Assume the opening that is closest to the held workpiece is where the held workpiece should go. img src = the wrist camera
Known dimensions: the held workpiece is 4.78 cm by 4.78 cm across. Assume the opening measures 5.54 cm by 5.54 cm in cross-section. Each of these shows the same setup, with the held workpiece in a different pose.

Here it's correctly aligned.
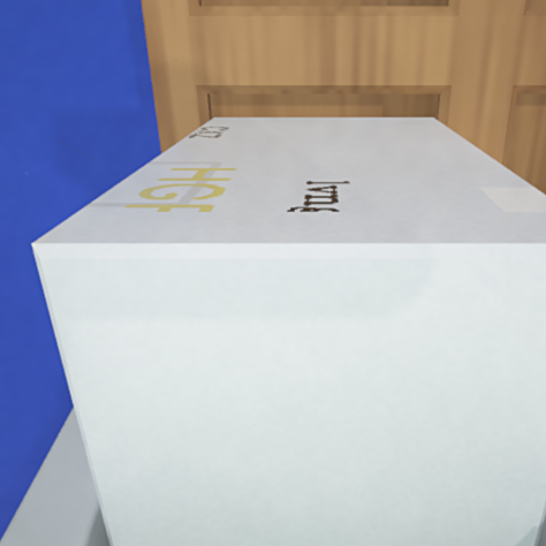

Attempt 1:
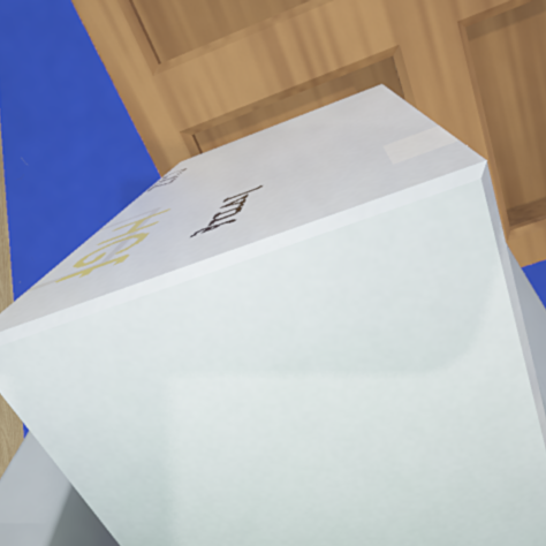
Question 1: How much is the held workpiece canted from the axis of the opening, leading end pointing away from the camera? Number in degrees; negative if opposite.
0

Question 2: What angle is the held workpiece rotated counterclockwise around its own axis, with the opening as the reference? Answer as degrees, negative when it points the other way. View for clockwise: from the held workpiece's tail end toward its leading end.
0

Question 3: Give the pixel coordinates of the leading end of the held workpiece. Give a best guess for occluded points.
(316, 220)

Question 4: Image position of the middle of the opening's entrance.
(326, 197)

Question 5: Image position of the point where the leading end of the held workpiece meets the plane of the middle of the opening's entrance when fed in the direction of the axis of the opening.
(317, 198)

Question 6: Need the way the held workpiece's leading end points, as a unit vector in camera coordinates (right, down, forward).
[0.00, -0.43, 0.90]

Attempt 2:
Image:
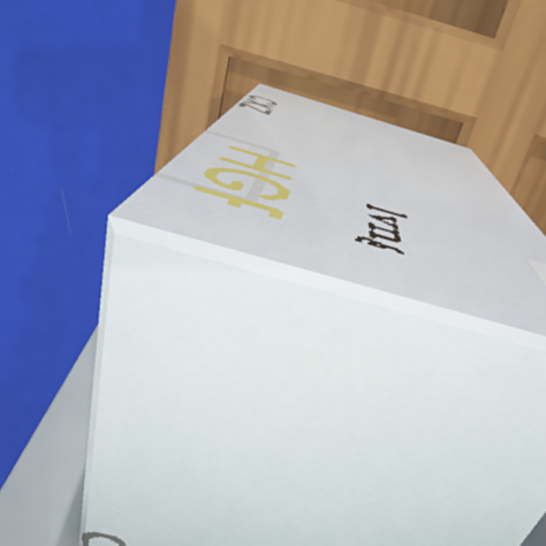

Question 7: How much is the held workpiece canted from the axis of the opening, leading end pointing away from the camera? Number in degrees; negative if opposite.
-3

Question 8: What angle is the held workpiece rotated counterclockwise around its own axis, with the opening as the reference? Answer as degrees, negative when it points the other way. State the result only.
-1

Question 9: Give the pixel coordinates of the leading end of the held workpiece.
(335, 215)

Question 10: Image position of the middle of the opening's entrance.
(318, 207)

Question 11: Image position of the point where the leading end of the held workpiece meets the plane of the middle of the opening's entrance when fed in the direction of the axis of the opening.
(335, 210)

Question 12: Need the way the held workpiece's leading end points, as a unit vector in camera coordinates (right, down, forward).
[0.04, -0.47, 0.88]

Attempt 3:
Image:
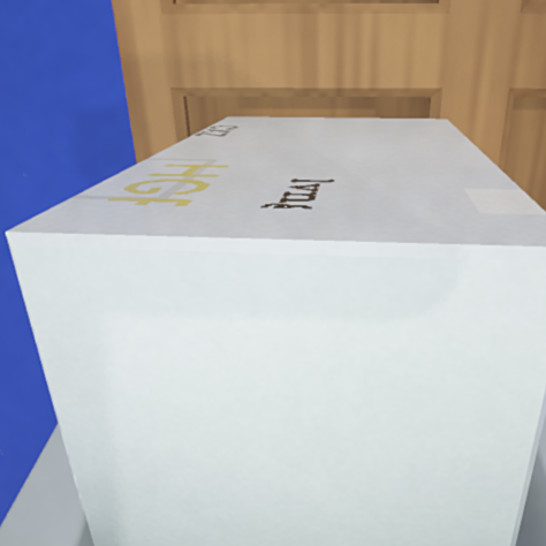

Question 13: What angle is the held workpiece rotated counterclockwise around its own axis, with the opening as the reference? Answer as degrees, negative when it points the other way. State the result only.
0

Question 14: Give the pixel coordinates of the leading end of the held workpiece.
(335, 221)

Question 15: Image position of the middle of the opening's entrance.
(307, 218)

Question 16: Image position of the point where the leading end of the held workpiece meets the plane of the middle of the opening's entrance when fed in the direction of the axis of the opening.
(335, 219)

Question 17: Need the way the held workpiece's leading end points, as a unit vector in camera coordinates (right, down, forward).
[0.08, -0.42, 0.90]

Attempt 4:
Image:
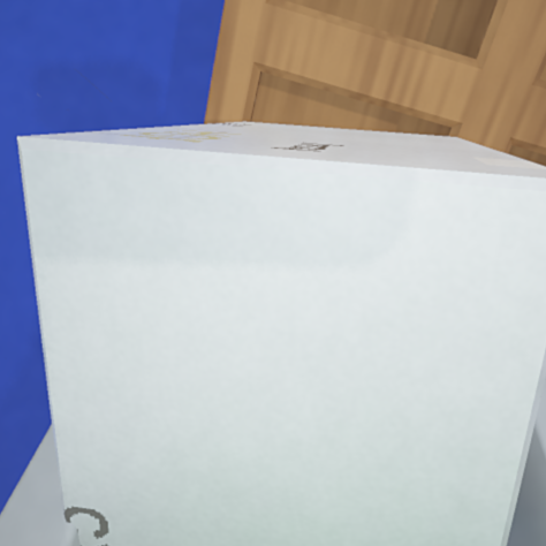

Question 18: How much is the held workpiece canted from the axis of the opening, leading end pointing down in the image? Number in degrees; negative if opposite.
6

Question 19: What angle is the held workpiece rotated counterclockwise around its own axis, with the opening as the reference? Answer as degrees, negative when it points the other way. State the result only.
12

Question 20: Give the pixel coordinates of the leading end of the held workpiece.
(340, 232)

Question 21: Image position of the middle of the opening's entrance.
(330, 196)

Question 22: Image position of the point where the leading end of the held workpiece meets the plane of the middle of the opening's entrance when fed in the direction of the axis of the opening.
(339, 199)

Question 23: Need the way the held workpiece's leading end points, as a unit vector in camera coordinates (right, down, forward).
[0.11, -0.31, 0.94]

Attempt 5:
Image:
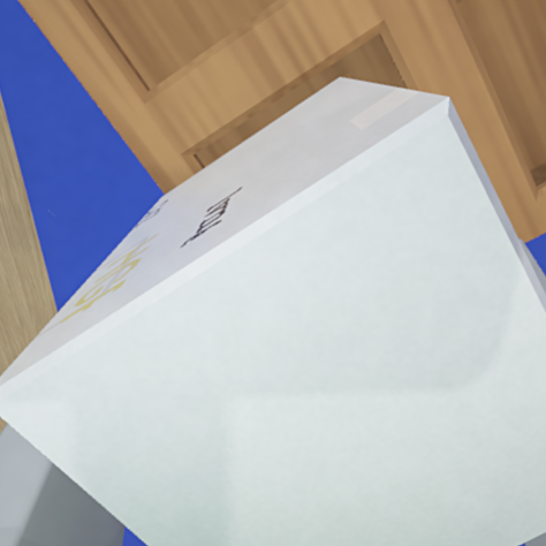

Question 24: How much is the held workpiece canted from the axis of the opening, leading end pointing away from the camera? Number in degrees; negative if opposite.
2

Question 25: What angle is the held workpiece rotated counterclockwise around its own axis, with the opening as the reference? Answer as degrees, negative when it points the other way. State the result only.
1

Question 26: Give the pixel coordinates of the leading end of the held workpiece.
(306, 224)

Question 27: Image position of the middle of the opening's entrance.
(338, 192)

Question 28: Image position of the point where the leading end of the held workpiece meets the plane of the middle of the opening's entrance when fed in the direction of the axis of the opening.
(308, 205)

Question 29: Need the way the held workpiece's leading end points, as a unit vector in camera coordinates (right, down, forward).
[-0.08, -0.39, 0.92]

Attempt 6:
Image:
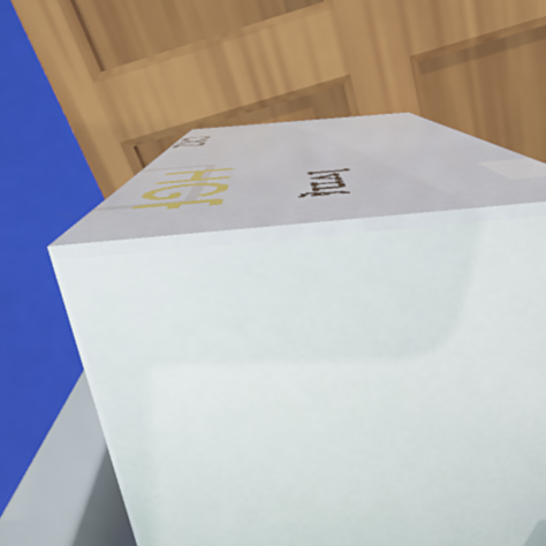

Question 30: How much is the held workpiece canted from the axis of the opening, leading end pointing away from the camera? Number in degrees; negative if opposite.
3

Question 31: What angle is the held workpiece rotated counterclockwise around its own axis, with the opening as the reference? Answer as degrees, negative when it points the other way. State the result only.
-12

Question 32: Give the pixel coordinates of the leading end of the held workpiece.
(309, 223)

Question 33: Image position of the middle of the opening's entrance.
(269, 221)

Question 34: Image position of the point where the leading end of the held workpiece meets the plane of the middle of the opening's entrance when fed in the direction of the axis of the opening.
(310, 207)

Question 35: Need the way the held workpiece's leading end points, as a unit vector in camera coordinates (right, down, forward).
[-0.09, -0.39, 0.92]

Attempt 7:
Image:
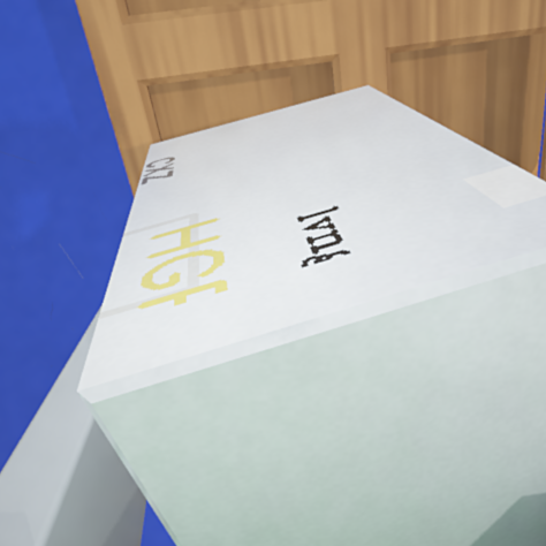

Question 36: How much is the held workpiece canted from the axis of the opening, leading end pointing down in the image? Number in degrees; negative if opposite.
-2

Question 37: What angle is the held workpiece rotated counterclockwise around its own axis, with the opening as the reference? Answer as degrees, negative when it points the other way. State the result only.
7

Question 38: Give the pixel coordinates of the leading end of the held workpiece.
(288, 214)

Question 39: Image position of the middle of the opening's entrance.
(257, 166)

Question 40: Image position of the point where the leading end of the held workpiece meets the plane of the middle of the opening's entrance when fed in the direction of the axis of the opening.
(271, 162)

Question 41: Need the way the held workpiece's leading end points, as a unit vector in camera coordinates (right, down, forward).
[-0.21, -0.48, 0.85]
